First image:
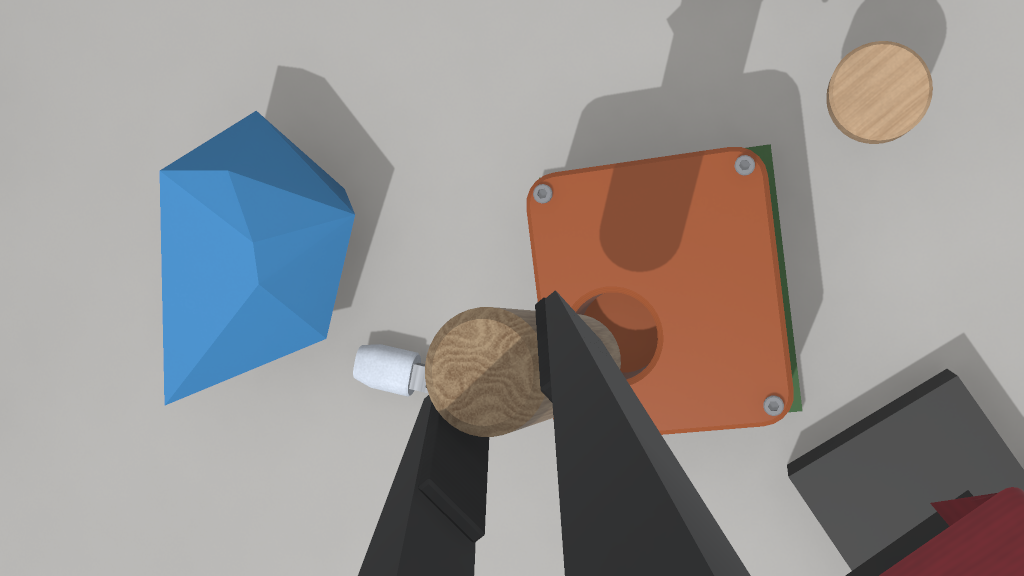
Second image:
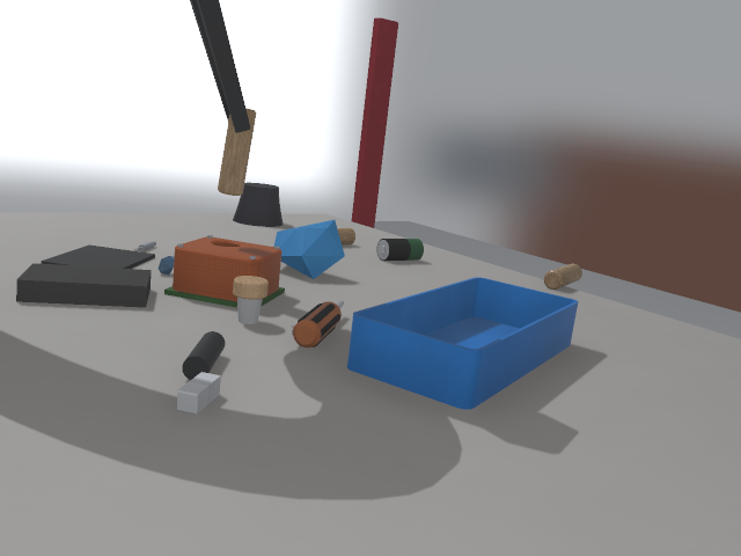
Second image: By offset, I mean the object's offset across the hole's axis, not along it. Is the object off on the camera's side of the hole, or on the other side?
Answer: the other side
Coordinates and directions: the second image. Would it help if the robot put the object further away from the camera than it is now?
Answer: No
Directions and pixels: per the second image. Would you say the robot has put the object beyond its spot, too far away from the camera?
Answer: Yes
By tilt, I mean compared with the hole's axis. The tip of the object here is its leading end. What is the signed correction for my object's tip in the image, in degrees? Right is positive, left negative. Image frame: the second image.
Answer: 5.2°
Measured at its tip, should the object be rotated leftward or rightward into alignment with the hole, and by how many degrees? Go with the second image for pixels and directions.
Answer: Rightward, 5.2°
